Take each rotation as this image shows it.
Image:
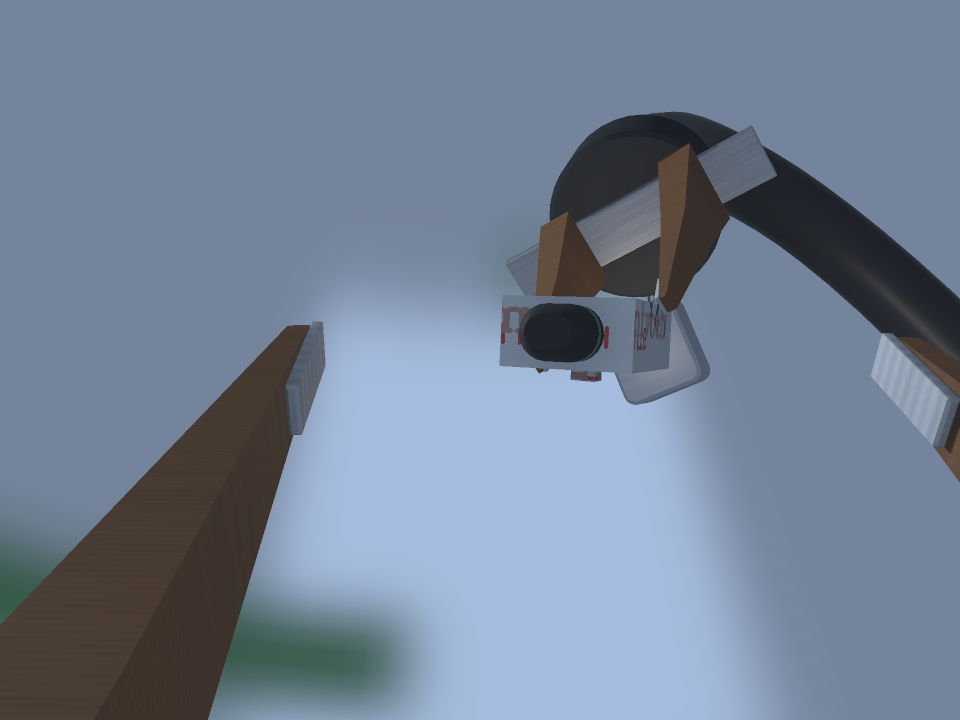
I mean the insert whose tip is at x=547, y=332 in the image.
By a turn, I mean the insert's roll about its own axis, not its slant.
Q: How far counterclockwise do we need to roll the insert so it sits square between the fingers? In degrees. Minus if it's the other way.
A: +26.9

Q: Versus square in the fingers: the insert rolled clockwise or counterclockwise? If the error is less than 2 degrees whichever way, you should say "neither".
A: clockwise
